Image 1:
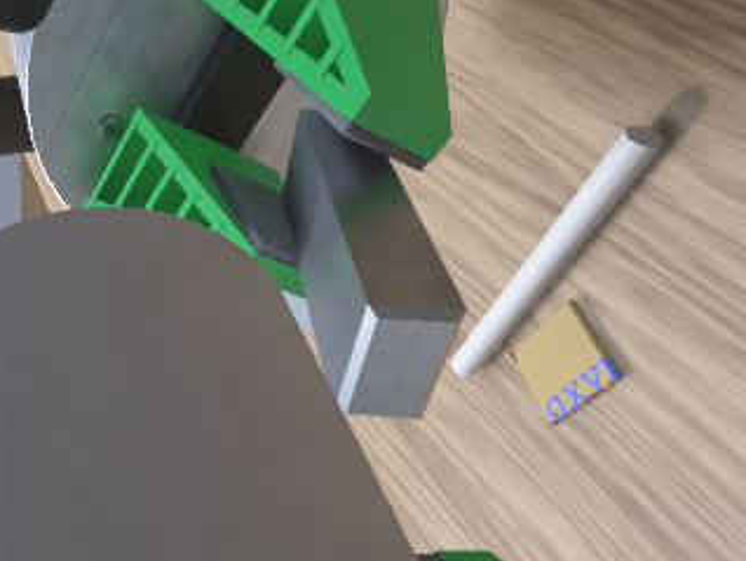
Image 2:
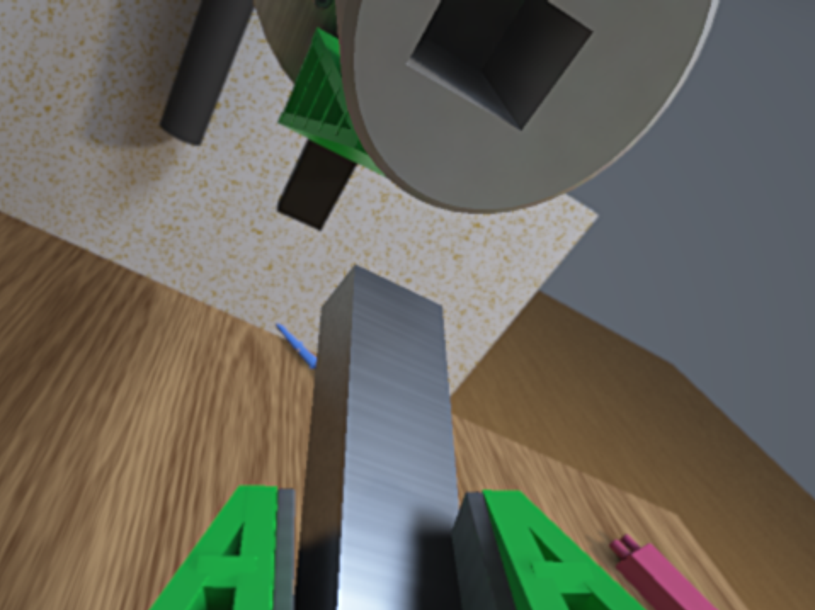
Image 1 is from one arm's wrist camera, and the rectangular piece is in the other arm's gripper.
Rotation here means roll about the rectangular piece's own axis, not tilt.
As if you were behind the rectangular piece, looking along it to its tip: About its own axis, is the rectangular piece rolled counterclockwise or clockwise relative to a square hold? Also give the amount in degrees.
26° clockwise

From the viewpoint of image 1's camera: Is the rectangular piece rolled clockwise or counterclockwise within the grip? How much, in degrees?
26° counterclockwise

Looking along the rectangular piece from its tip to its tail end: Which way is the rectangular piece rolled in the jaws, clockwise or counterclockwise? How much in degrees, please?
26° counterclockwise
